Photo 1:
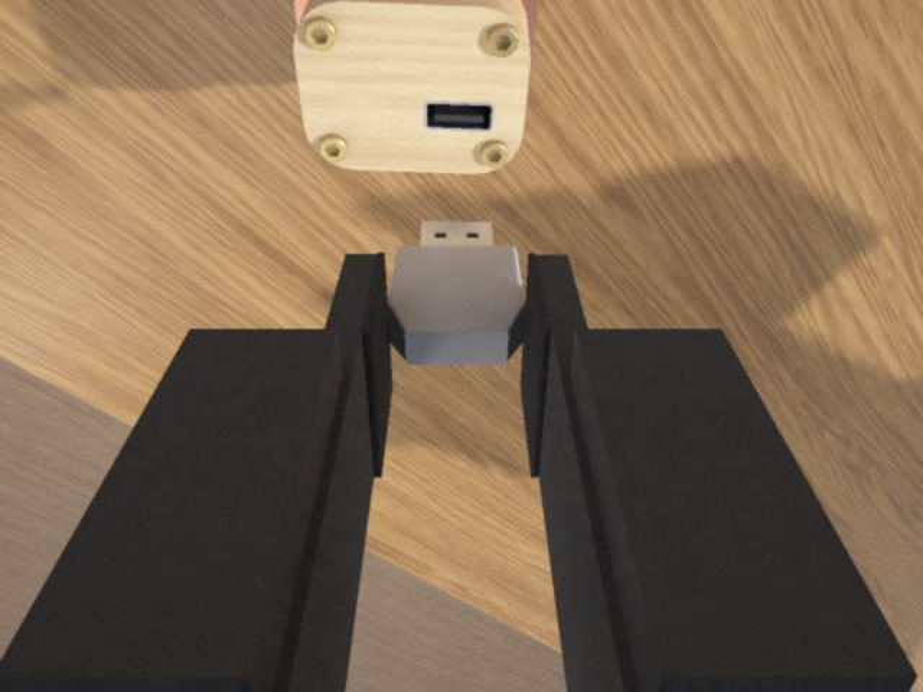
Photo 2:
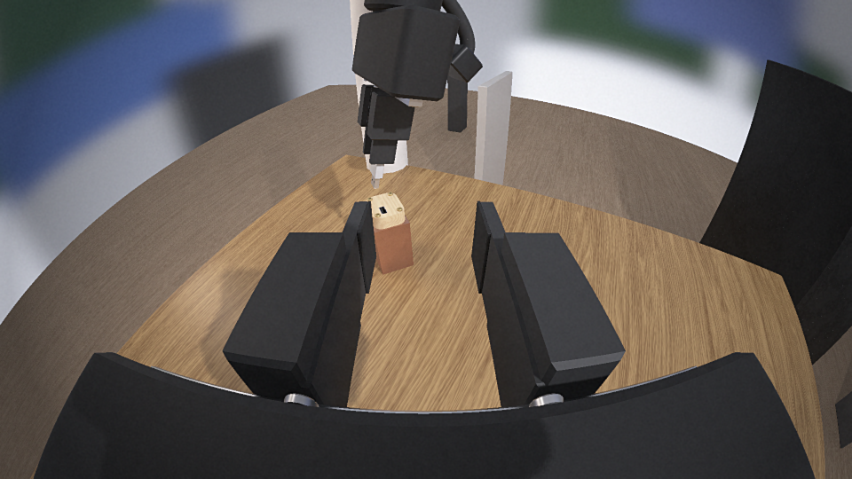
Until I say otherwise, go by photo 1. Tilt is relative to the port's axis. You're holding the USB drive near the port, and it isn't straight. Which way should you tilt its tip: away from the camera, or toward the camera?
toward

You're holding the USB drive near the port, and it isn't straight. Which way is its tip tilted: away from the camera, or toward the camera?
away

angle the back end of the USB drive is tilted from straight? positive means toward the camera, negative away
+14°

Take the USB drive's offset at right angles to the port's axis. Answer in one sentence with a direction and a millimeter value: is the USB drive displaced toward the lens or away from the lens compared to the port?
It is displaced 5 mm away from the lens.

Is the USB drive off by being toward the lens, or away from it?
Away from the lens, 5 mm.
